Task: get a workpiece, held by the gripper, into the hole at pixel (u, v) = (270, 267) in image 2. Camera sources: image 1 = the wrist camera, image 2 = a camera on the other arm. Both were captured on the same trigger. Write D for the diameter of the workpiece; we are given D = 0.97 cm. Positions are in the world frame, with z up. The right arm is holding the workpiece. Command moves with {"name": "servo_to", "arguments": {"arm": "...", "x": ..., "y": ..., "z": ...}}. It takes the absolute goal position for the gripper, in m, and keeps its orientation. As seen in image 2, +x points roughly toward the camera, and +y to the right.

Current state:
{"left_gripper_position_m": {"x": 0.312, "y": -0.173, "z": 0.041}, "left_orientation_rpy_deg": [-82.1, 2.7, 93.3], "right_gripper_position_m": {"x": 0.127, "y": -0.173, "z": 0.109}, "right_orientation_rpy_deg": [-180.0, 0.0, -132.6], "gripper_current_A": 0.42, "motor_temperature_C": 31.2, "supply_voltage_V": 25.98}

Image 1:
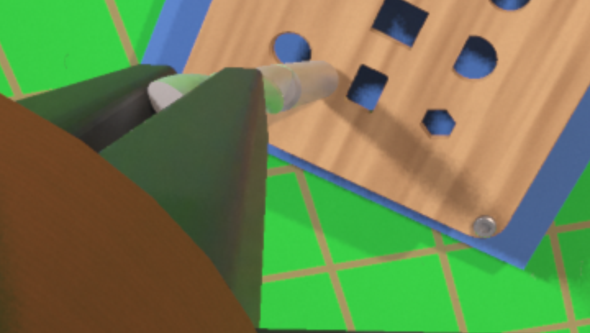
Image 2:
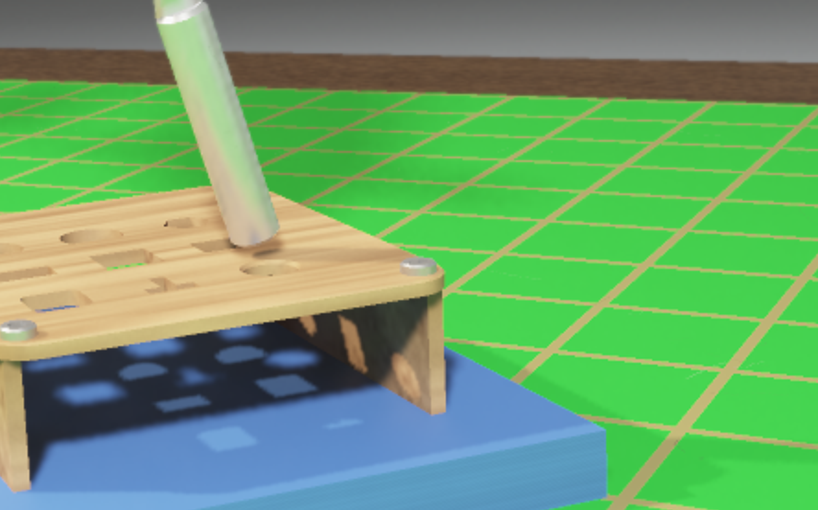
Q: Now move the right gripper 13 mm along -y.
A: {"name": "servo_to", "arguments": {"arm": "right", "x": 0.127, "y": -0.186, "z": 0.109}}

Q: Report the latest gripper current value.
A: 0.42 A
